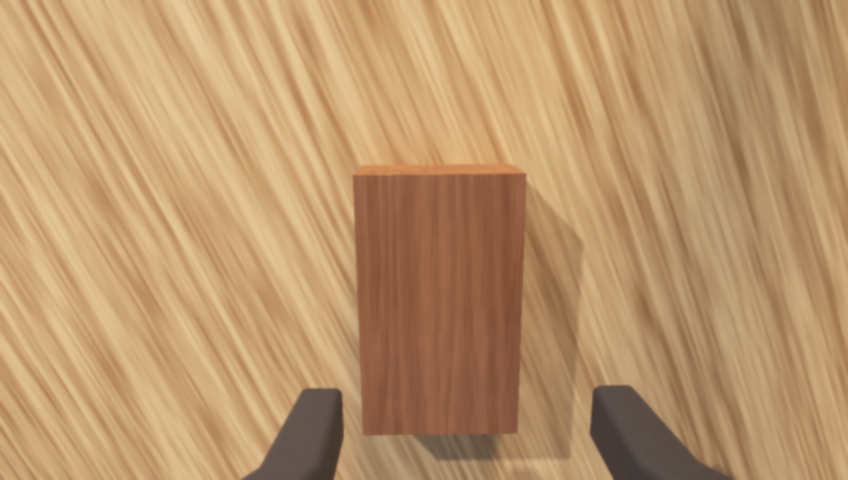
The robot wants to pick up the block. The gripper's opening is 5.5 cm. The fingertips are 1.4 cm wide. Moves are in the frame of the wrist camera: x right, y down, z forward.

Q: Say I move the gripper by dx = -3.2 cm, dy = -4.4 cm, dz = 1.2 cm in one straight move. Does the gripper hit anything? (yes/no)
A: no
